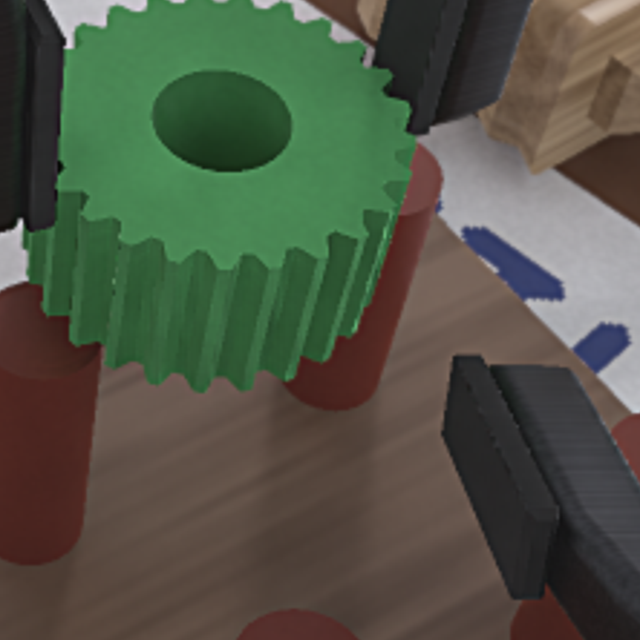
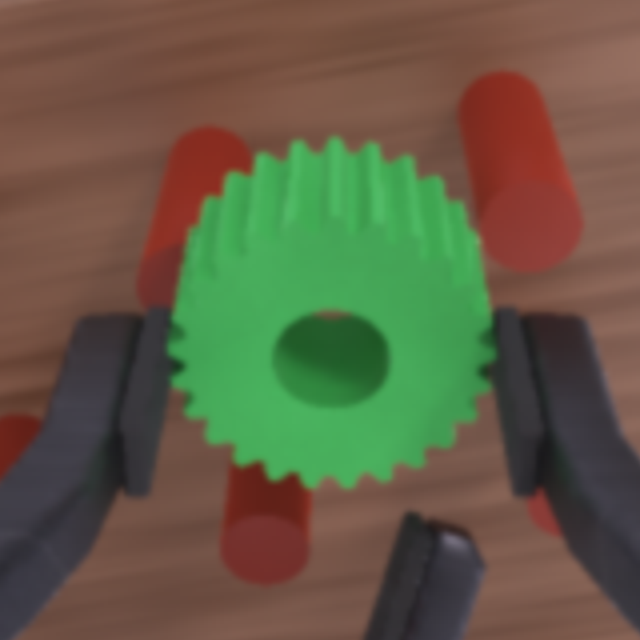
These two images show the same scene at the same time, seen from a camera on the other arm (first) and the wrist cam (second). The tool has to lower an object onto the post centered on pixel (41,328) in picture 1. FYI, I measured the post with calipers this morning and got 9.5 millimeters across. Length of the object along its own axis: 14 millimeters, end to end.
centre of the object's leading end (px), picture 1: (198, 247)
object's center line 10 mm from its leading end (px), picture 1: (214, 161)
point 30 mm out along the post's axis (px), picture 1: (59, 35)
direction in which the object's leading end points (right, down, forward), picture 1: [-0.02, 0.62, 0.79]
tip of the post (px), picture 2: (186, 288)
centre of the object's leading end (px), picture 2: (332, 272)
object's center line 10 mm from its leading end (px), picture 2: (332, 331)
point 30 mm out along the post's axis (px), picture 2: (146, 490)
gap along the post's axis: 1.5 mm
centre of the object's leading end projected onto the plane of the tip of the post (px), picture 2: (332, 264)
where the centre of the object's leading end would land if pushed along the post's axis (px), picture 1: (196, 259)
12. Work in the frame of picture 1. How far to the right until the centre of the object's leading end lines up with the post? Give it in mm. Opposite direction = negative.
-11.1
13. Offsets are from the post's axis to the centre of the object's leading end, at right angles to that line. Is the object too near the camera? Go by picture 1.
No
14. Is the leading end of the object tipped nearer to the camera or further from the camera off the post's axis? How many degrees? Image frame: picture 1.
1° further
